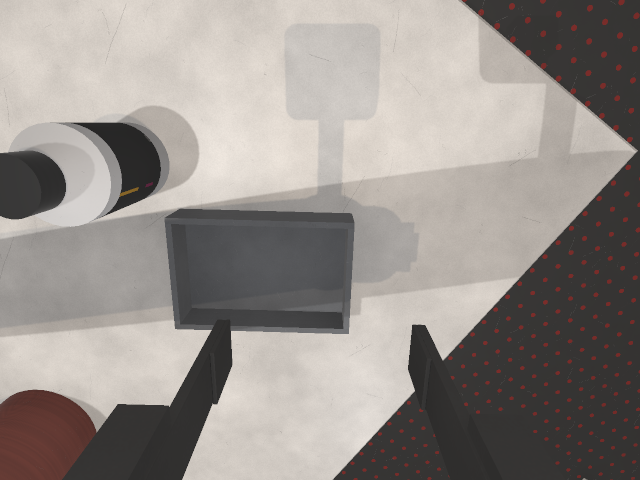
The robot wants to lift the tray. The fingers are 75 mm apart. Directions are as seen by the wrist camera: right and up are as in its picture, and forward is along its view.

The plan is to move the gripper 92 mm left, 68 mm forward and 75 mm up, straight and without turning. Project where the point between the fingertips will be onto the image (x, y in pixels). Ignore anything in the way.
(167, 188)

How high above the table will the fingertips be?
40 mm

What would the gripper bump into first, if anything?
The bottle
